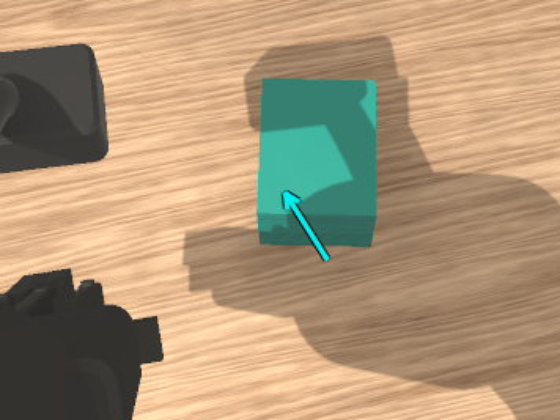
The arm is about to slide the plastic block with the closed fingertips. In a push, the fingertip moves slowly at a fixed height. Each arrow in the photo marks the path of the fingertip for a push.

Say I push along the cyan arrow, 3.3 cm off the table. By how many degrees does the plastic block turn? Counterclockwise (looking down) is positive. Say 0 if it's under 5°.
-15
